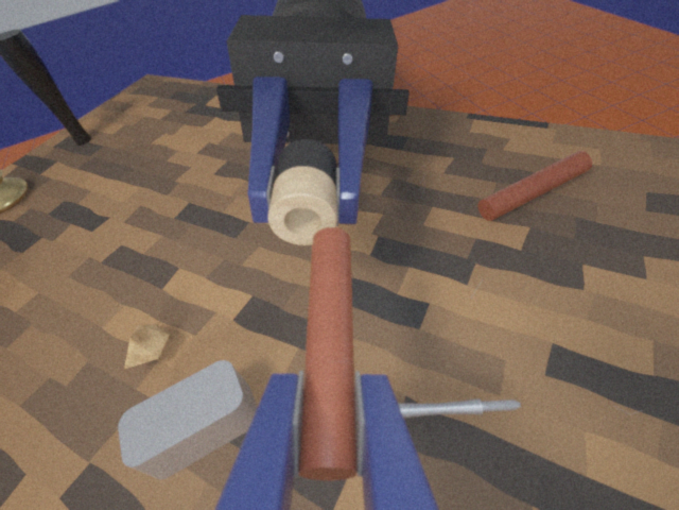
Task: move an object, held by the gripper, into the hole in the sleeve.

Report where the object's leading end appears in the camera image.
[331, 240]

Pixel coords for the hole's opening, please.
[302, 221]

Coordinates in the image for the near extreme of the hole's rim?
[302, 207]

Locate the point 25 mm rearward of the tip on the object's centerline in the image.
[330, 301]

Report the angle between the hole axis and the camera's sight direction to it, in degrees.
42

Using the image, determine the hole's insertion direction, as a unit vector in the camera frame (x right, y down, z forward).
[0.00, -0.73, 0.69]

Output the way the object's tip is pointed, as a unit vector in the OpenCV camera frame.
[0.00, -0.76, 0.65]

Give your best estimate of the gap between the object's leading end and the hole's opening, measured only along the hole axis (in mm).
8.2

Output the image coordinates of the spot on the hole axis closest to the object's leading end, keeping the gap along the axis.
[301, 237]

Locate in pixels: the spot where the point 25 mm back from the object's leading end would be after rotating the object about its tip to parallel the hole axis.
[330, 299]

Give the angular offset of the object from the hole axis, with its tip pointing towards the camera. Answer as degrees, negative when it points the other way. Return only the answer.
3

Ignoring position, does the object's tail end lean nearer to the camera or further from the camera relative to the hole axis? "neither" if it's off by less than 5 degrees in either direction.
neither
